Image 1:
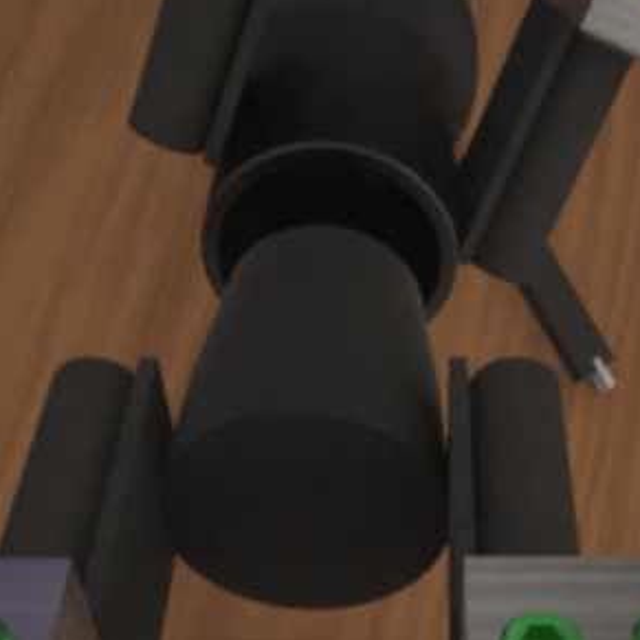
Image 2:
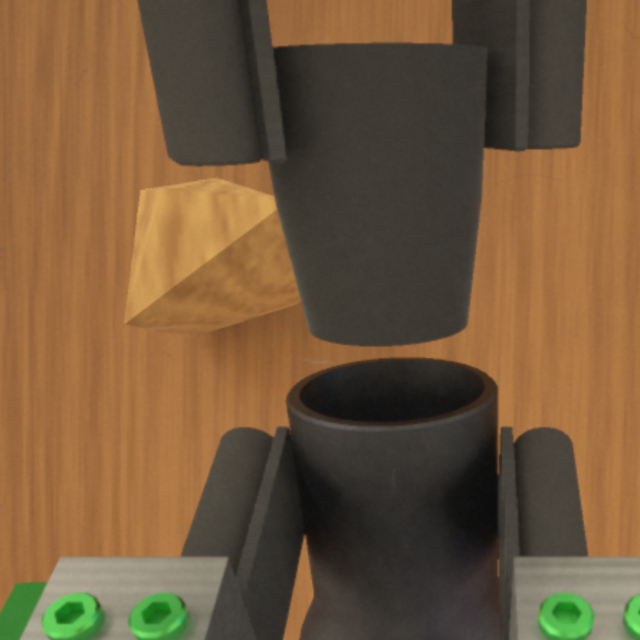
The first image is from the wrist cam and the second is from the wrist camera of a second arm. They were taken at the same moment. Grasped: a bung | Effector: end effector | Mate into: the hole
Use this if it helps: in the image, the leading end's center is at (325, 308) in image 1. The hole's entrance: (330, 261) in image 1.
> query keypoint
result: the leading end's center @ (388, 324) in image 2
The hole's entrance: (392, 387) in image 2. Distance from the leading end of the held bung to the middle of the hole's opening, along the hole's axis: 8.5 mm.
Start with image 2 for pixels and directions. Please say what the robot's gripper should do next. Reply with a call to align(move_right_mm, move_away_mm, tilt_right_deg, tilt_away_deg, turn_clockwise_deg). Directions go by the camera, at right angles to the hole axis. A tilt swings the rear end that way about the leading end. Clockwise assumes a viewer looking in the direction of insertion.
align(-0.1, 0.1, 0, 0, 0)
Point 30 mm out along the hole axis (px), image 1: (312, 456)
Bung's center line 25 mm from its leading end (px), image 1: (308, 482)
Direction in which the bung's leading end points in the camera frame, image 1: [-0.01, -0.75, 0.66]
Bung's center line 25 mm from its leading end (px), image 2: (373, 99)
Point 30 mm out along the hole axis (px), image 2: (374, 134)
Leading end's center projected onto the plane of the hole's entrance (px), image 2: (393, 388)
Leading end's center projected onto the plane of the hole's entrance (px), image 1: (329, 259)
